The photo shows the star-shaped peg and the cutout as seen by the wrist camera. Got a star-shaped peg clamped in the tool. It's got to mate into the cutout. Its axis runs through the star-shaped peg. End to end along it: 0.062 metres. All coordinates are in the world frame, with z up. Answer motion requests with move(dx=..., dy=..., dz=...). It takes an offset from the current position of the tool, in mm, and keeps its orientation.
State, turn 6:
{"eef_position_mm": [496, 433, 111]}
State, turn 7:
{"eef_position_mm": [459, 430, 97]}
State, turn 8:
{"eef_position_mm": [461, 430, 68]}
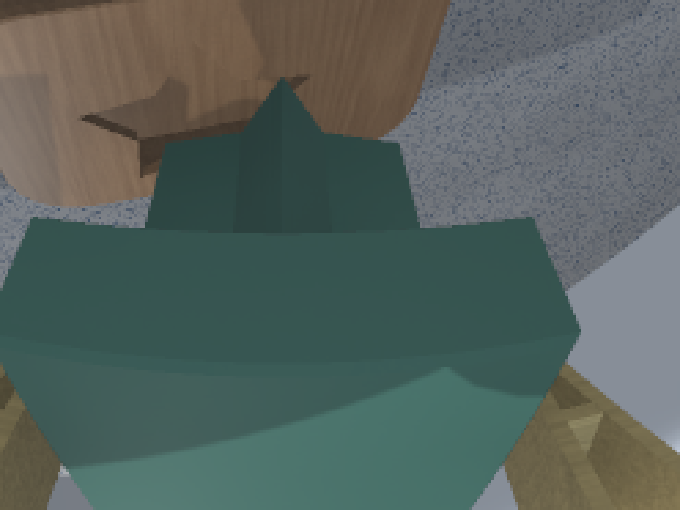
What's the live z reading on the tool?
68
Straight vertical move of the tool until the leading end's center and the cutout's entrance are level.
move(dx=0, dy=0, dz=-11)
